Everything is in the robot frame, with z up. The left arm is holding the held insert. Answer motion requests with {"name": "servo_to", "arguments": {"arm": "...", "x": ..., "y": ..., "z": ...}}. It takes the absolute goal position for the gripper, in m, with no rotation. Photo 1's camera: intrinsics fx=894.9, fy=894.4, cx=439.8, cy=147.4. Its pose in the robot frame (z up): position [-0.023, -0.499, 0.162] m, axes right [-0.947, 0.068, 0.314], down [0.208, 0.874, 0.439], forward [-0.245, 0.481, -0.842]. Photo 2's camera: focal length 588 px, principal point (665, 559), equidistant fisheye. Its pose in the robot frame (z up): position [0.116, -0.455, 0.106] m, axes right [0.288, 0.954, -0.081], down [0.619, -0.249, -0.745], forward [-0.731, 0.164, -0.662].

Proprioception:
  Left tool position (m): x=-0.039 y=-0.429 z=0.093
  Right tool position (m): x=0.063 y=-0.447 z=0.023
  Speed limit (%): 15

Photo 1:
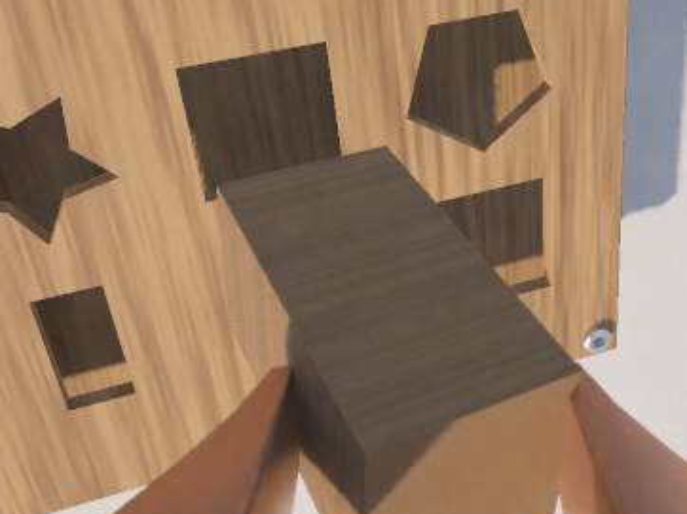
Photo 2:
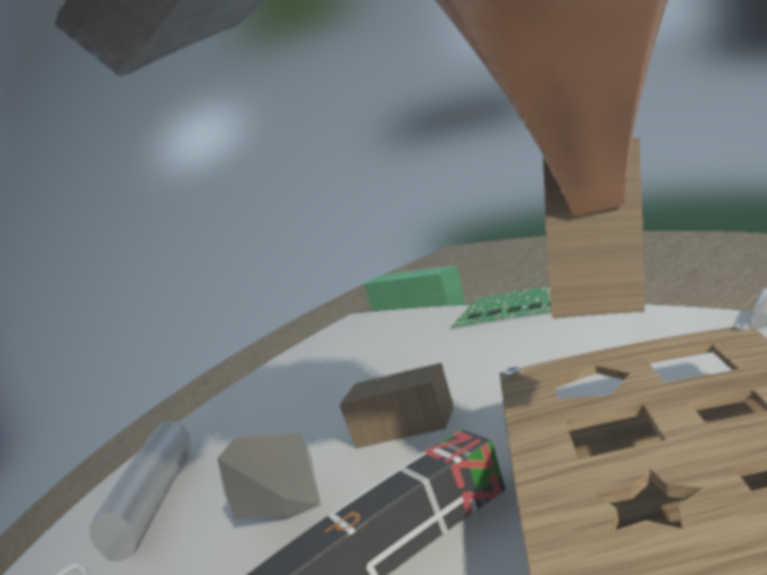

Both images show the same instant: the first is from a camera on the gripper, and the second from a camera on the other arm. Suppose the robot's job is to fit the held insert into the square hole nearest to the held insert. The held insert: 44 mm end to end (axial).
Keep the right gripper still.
{"name": "servo_to", "arguments": {"arm": "right", "x": 0.063, "y": -0.447, "z": 0.023}}
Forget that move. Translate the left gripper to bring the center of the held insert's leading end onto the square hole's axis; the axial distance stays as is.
{"name": "servo_to", "arguments": {"arm": "left", "x": -0.039, "y": -0.429, "z": 0.093}}
